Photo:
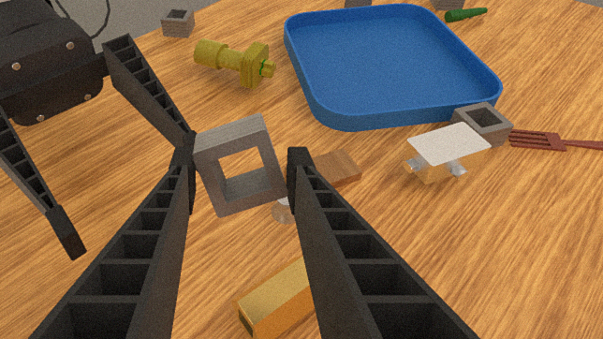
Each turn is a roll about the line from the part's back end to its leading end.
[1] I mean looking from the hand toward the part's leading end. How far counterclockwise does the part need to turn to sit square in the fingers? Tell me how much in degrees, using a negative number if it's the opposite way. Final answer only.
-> -20
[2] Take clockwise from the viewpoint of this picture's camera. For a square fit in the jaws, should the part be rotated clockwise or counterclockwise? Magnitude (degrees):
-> clockwise, 20°
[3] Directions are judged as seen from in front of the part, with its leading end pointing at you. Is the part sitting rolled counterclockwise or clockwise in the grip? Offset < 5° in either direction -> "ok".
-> clockwise
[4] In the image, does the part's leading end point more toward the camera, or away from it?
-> away
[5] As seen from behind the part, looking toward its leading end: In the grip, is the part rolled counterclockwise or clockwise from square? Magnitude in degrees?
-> counterclockwise, 20°
